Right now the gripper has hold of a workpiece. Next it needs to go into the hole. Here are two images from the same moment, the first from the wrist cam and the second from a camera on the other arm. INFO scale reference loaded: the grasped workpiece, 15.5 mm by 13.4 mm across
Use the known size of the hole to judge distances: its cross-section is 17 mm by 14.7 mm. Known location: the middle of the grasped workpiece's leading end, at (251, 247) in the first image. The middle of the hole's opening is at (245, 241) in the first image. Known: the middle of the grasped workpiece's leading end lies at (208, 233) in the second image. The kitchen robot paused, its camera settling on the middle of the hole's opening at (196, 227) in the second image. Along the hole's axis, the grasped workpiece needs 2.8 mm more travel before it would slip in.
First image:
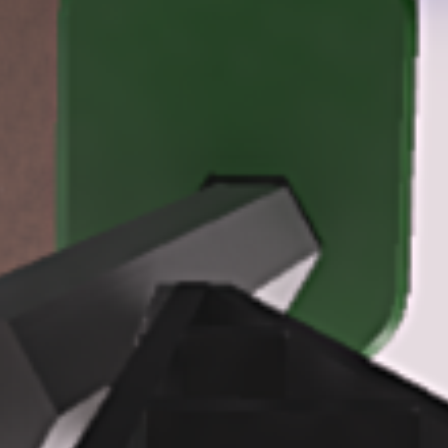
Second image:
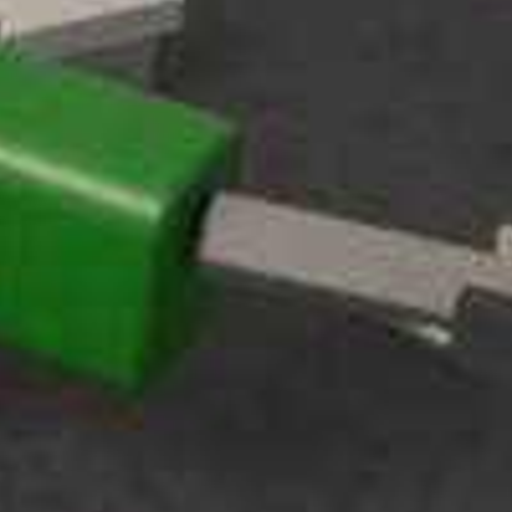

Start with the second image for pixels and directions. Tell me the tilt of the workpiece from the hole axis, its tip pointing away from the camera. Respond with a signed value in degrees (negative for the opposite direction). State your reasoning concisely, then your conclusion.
If it were straight, the workpiece would be seen about 74° from end-on
It's seen about 85° from end-on
Its back end leans 85 - 74 = 11° further from the camera, so its tip points nearer to the camera
Final answer: -11
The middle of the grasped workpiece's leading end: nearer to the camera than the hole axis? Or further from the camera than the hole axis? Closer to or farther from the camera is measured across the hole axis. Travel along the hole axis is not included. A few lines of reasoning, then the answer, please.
Tip at (208, 233), hole at (196, 227)
Gap along the axis ≈ 2.8 mm
Pushed straight in, it lands at (194, 228)
Its miss has a component of 1.1 px nearer to the camera
Scale that way ≈ 1.58 px/mm
Offset = 1.1 / 1.58 = 0.7 mm
Final answer: Nearer
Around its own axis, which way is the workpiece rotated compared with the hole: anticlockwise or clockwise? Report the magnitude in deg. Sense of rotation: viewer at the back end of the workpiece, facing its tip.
1° anticlockwise
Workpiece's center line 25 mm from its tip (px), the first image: (174, 289)
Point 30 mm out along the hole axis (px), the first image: (223, 296)
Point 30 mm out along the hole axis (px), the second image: (348, 283)
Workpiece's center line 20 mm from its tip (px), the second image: (316, 258)
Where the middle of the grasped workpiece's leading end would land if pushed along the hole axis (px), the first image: (252, 242)
